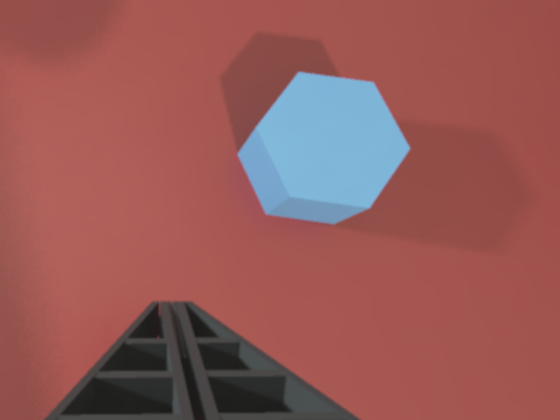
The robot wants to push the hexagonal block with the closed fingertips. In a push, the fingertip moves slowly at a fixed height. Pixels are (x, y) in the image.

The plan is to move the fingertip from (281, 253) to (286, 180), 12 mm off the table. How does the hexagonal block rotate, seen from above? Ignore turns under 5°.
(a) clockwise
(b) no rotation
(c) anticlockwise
a
